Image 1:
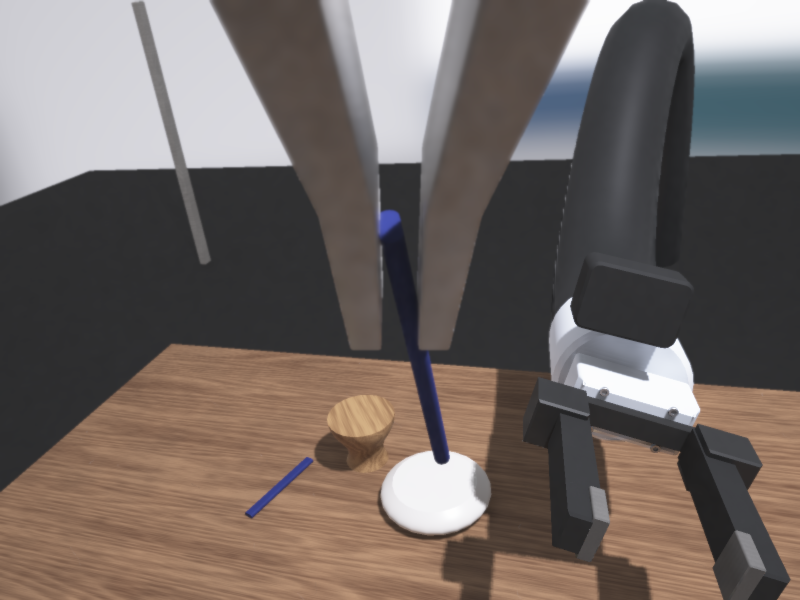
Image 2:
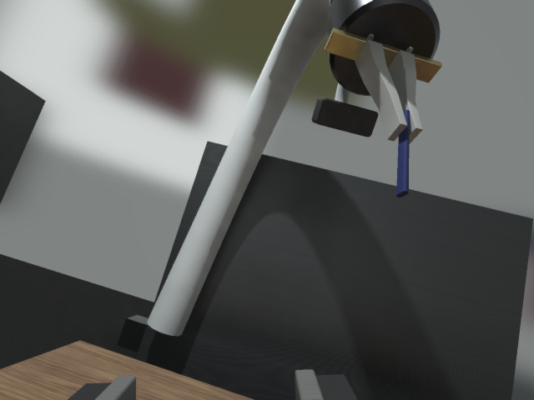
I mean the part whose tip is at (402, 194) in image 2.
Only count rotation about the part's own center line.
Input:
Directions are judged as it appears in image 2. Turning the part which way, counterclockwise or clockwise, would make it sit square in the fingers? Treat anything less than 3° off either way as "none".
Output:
counterclockwise

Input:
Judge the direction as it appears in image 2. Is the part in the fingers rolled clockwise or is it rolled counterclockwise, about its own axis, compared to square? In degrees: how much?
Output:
clockwise, 9°

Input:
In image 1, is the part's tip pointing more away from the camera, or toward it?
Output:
away

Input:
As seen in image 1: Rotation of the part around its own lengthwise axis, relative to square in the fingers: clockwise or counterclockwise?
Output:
counterclockwise
